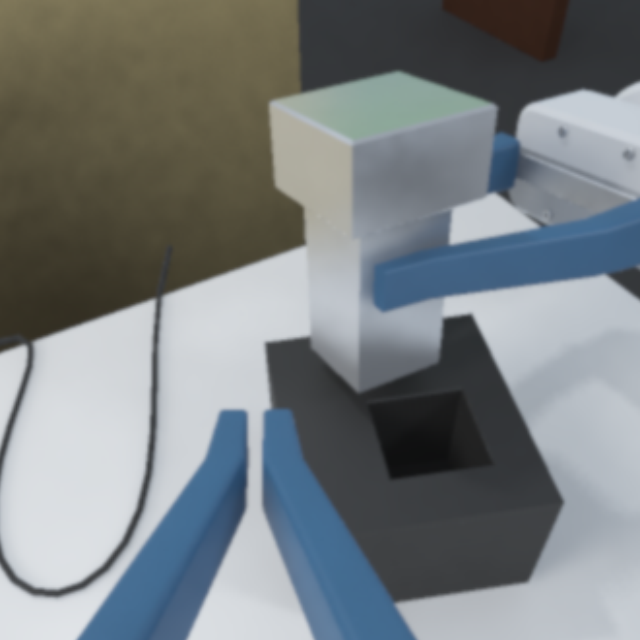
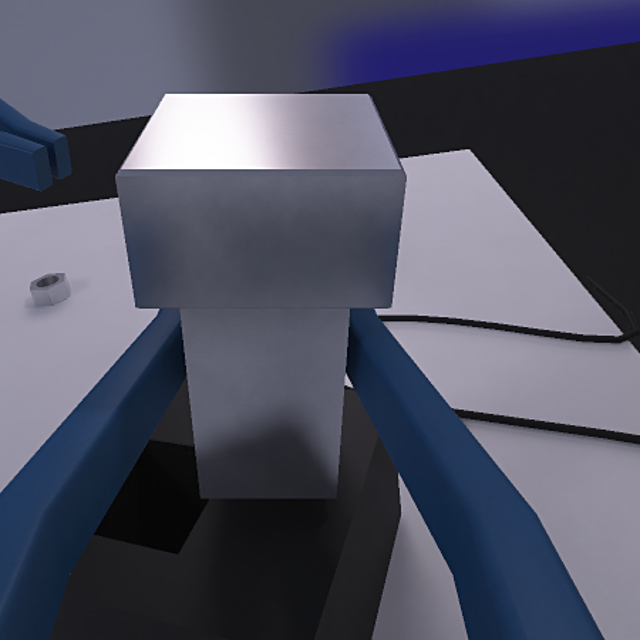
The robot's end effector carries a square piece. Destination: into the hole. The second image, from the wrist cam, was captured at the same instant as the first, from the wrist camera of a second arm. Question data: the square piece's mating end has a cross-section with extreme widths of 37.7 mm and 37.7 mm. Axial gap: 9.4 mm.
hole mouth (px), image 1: (428, 431)
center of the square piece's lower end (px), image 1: (373, 356)
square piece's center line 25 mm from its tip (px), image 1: (374, 304)
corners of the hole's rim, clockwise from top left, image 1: (367, 402), (461, 388), (494, 463), (390, 479)
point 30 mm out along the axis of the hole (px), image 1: (436, 378)
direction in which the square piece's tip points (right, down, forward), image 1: [0.08, 0.76, 0.64]
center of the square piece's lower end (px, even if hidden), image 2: (269, 449)
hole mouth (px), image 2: (153, 487)
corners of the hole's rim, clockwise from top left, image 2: (134, 436), (234, 451), (177, 552), (64, 526)
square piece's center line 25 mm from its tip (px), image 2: (268, 387)
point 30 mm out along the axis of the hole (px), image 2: (127, 414)
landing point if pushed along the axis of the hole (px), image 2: (274, 472)
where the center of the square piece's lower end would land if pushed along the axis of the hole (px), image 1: (372, 372)
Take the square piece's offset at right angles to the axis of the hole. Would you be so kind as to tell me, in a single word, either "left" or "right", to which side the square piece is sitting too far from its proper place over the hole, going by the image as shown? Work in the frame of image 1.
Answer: left
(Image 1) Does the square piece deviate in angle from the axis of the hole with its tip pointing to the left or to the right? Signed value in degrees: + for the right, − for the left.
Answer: 2
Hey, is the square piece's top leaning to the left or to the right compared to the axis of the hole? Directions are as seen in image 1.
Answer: left
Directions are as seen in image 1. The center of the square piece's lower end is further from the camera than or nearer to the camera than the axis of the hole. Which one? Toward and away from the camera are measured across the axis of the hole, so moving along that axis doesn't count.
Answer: further
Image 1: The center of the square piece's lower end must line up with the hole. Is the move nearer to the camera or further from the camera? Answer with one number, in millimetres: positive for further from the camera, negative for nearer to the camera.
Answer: -29.6
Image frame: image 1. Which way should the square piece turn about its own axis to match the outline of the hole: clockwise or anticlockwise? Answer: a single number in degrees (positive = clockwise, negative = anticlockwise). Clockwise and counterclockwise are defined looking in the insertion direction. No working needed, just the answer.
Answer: 20
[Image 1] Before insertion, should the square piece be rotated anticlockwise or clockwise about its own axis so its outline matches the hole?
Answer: clockwise
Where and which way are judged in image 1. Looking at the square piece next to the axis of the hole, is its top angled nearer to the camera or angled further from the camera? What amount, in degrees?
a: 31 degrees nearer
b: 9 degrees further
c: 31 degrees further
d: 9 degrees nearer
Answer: b
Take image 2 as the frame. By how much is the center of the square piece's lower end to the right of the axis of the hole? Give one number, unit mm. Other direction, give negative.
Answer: 37.2
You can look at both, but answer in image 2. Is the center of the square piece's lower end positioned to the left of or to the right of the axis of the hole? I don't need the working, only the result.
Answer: right
